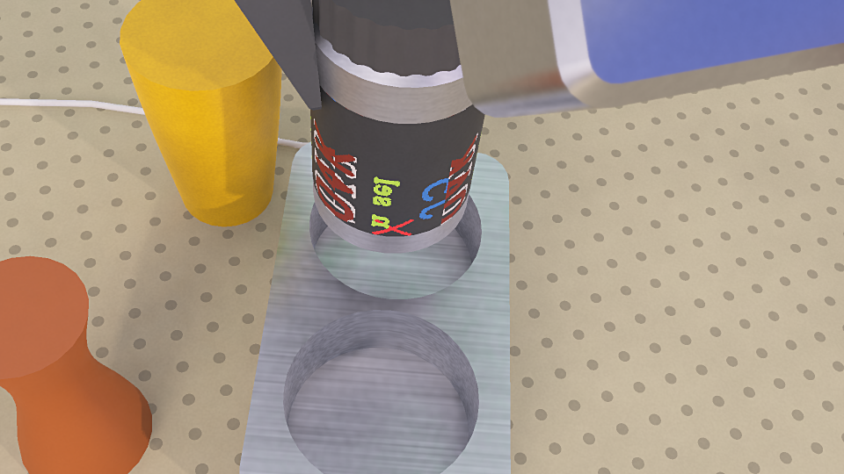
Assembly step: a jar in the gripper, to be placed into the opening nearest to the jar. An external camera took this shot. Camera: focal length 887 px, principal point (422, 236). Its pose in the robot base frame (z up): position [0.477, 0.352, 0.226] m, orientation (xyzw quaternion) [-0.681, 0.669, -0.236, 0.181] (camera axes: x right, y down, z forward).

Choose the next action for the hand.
It's lined up and straight, so push it straight in.
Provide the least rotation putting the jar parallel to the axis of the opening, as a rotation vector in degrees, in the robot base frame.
[0, 0, 0]
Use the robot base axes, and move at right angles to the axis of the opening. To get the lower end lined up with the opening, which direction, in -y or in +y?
-y
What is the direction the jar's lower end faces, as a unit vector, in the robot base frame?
[-0.01, 0.00, -1.00]
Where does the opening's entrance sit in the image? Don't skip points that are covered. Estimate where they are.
(396, 224)
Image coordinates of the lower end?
(390, 193)
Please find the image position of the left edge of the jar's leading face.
(321, 187)
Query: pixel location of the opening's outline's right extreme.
(481, 232)
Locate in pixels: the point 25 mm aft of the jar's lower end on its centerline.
(395, 131)
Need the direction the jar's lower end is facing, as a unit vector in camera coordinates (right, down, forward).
[-0.08, 0.57, 0.82]
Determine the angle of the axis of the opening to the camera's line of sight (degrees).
35
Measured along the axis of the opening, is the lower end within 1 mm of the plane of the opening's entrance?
No
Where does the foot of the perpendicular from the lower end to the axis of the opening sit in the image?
(399, 192)
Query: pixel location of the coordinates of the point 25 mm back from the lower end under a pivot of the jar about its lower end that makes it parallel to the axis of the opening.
(395, 131)
